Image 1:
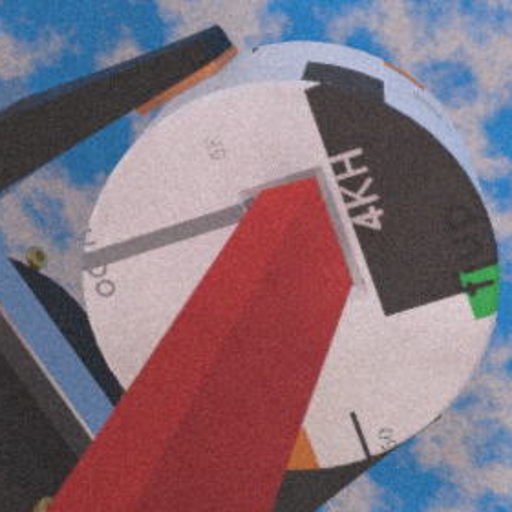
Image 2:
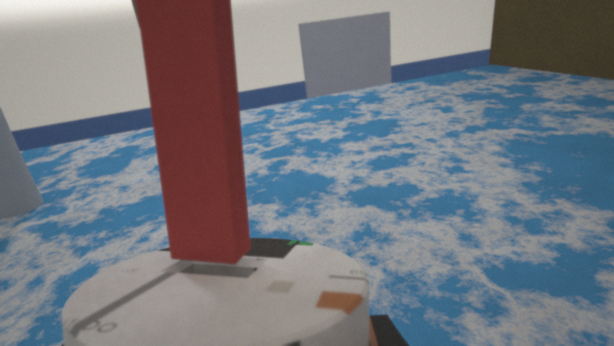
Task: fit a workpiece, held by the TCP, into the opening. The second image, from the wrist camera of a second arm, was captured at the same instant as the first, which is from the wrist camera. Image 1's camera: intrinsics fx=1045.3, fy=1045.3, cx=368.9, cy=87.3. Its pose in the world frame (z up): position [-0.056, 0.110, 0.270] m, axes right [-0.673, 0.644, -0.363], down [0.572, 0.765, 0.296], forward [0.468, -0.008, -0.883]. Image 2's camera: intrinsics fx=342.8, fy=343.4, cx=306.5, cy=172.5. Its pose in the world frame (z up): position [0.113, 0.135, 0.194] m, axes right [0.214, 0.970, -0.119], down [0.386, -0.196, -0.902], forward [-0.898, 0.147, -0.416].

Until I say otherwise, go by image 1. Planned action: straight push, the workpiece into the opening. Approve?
No. Swing the workpiece's back end 7° right and 5° closer to the camera, pivoting on its leading end. Shift the workpiece 2 mm farther from the camera. Then slide it straight in.
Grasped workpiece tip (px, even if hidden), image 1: (307, 236)
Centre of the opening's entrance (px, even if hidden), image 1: (304, 245)
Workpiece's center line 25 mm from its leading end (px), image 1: (267, 316)
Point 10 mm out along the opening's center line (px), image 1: (299, 270)
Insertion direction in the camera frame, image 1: [0.01, -0.22, 0.97]
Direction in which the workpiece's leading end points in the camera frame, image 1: [0.15, -0.27, 0.95]
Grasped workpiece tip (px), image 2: (211, 254)
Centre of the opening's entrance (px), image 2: (216, 265)
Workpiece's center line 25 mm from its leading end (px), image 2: (201, 158)
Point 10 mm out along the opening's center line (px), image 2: (215, 225)
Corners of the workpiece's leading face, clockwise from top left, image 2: (173, 259), (191, 245), (248, 250), (235, 264)
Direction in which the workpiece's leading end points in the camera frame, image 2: [0.04, 0.98, 0.22]
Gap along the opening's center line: 2 mm
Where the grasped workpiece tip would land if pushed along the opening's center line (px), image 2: (212, 262)
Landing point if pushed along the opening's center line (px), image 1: (308, 231)
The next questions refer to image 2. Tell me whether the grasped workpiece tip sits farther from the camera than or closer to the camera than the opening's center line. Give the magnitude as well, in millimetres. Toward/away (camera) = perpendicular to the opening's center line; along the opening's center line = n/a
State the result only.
2 mm farther
